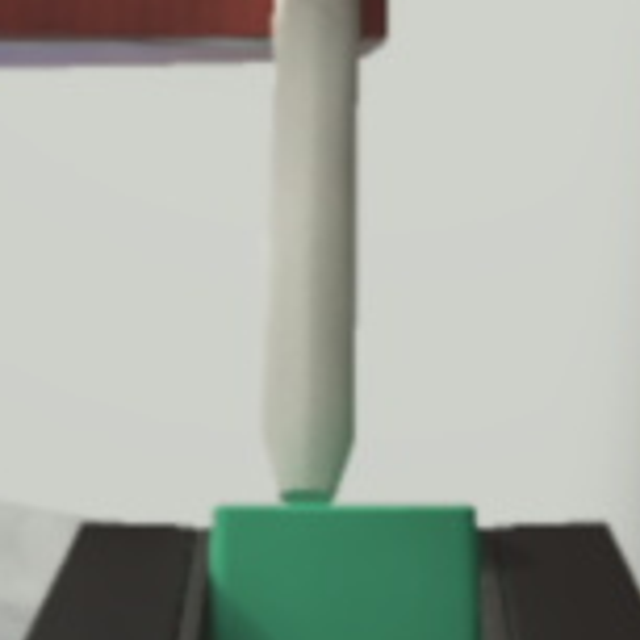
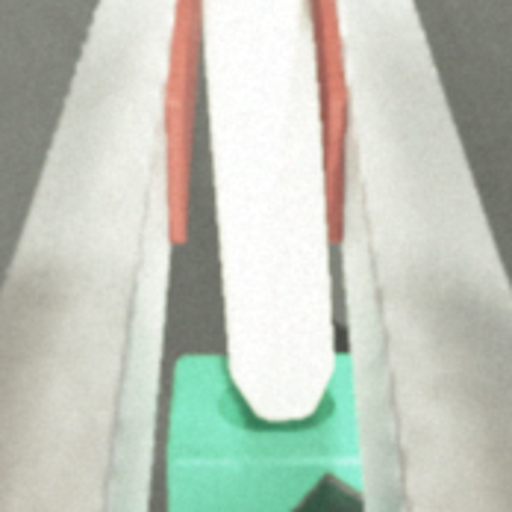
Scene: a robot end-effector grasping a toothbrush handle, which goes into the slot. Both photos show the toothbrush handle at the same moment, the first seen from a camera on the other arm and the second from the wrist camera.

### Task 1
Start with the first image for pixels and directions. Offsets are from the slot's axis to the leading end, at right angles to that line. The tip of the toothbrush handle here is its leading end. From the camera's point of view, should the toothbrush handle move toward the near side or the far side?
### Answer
Toward the far side.

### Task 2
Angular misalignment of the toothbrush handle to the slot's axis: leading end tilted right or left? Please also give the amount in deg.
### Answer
left, 1°

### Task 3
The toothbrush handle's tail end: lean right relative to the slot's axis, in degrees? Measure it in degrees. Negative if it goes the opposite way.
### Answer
1

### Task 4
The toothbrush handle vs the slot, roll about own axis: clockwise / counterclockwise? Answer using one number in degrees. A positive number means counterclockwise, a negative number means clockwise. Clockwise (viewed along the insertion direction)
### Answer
1

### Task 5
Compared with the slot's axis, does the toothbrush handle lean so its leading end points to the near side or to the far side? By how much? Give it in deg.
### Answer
near side, 3°

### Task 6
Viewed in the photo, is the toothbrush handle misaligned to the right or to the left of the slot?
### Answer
Left

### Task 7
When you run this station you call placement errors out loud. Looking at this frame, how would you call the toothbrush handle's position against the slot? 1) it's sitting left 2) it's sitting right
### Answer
1
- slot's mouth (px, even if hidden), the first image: (344, 522)
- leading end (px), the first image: (306, 497)
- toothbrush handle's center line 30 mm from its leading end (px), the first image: (315, 95)
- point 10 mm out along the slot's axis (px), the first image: (344, 380)
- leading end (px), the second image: (284, 405)
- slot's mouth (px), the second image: (276, 404)
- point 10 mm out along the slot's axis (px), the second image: (275, 308)
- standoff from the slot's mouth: 1.6 mm
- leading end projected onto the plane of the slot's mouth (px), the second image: (284, 421)
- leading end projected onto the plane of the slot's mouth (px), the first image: (306, 521)
